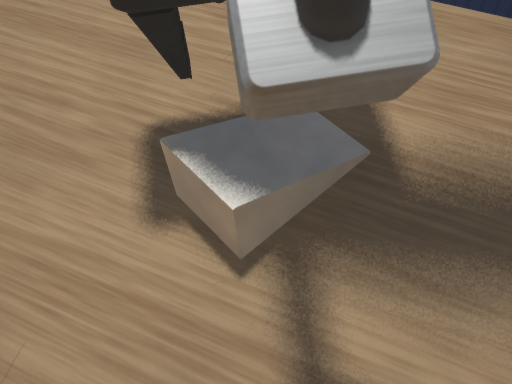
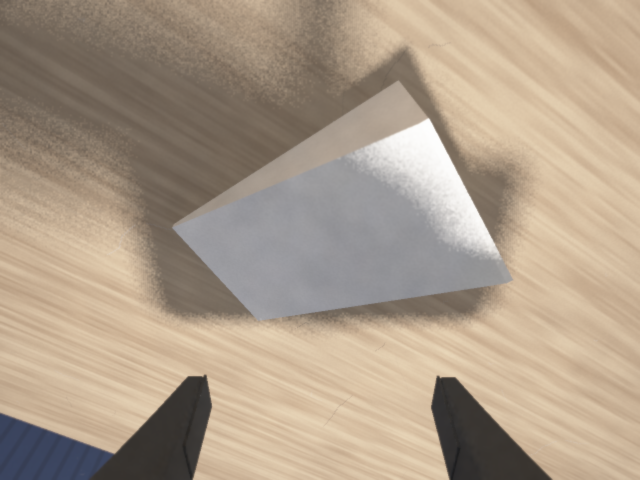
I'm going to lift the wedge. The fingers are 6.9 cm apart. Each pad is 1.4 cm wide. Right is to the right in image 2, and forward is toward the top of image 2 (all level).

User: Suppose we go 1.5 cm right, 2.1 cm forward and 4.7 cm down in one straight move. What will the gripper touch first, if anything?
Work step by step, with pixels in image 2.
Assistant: Path of the gripper's tip: (321, 391) to (361, 253)
Height above the table: 5.4 cm to 0.6 cm
After 4.5 cm, a finger hits the wedge at (259, 256).
Answer: The wedge
